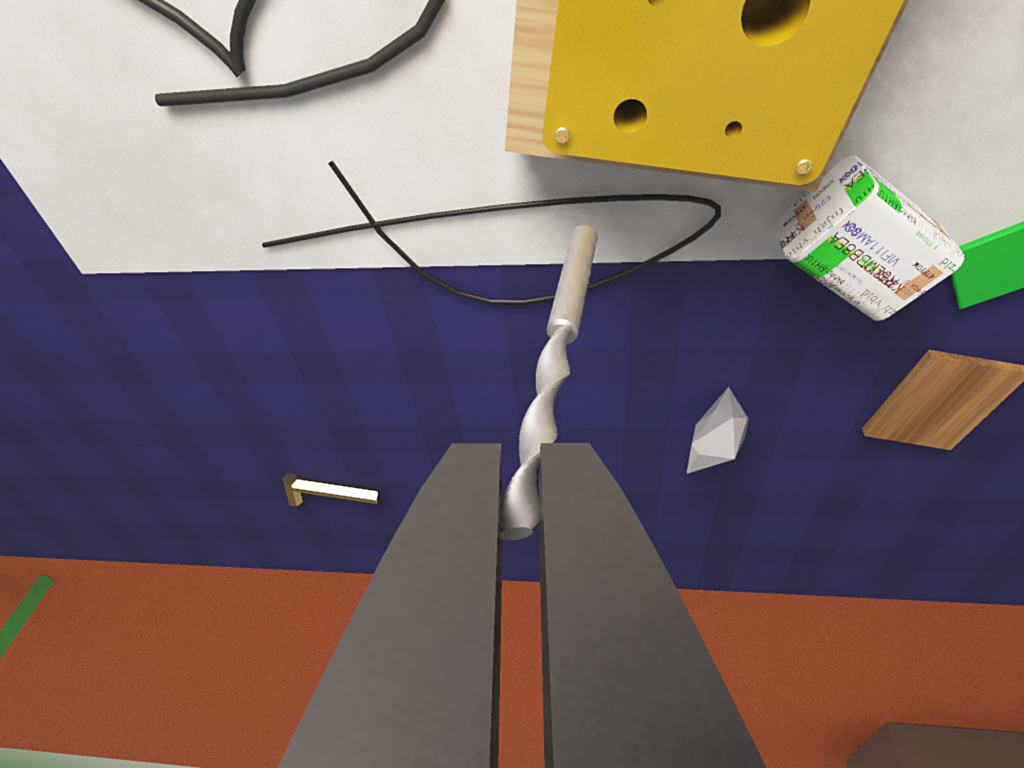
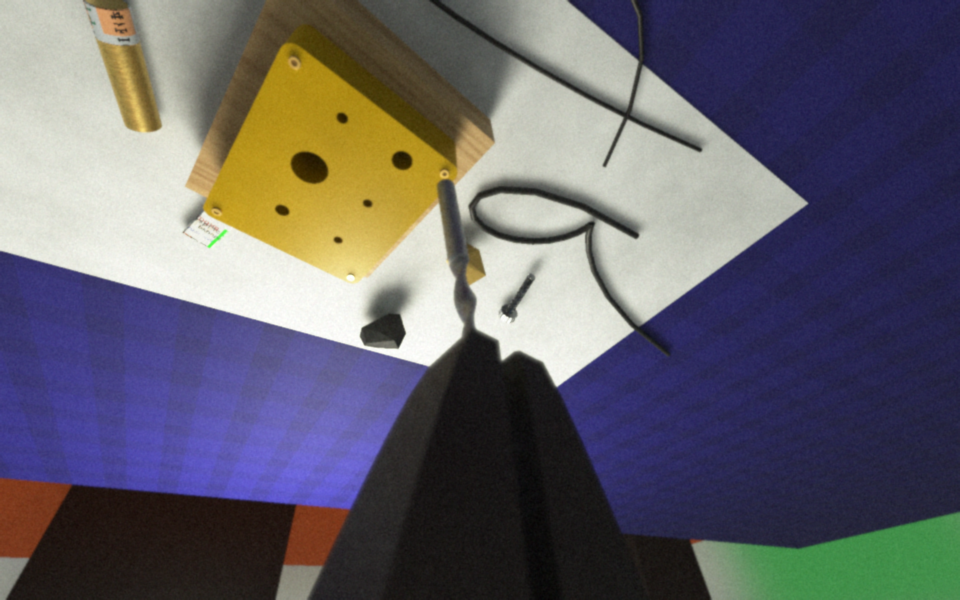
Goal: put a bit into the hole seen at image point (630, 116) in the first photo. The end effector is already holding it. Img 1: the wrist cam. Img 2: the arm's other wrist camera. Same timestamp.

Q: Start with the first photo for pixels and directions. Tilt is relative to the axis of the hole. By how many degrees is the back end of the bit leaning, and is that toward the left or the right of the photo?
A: 6°, toward the left.

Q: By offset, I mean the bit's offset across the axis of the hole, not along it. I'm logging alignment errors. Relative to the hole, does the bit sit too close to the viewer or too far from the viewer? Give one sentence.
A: It sits too far from the viewer.

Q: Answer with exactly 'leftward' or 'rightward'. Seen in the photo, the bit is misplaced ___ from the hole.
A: leftward

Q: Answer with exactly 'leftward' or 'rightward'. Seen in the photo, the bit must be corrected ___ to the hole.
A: rightward

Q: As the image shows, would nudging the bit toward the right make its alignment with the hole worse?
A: No
